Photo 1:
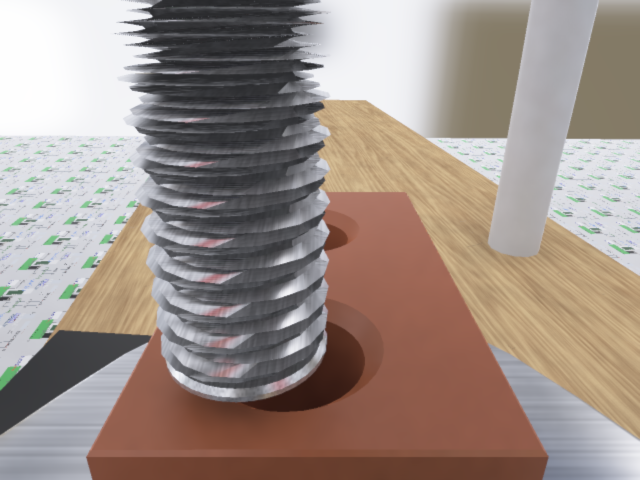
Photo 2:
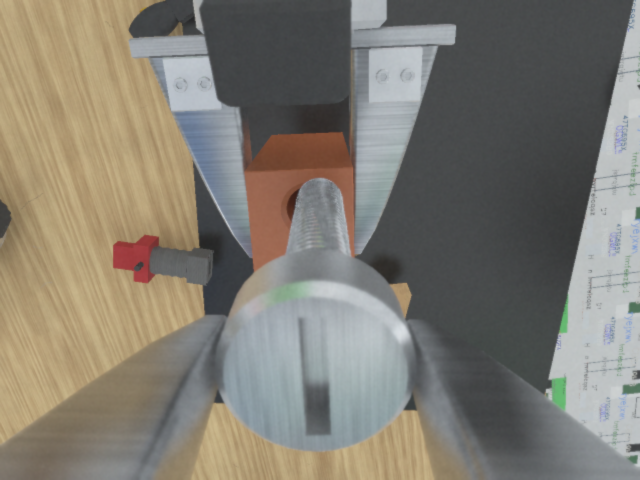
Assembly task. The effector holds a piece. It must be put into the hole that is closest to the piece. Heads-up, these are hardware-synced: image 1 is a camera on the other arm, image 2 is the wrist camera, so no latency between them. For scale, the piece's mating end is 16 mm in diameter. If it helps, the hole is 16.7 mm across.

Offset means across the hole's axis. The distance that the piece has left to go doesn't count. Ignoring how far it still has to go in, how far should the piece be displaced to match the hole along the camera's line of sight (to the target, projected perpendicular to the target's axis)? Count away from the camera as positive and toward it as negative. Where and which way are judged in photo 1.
+4.3 mm
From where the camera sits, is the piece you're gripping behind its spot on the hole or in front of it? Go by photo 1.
In front
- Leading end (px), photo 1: x=247, y=349
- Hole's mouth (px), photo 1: x=289, y=342
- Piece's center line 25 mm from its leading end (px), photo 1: x=228, y=84
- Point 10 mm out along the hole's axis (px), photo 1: x=287, y=261
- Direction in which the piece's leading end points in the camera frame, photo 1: [0.00, 0.91, 0.41]
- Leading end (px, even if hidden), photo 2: x=319, y=199
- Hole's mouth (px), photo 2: x=309, y=210
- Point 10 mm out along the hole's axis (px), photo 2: x=308, y=218
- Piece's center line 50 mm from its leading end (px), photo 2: x=318, y=251
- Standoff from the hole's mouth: 2.7 mm
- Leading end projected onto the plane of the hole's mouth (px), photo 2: x=319, y=197
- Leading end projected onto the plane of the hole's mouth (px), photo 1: x=249, y=371
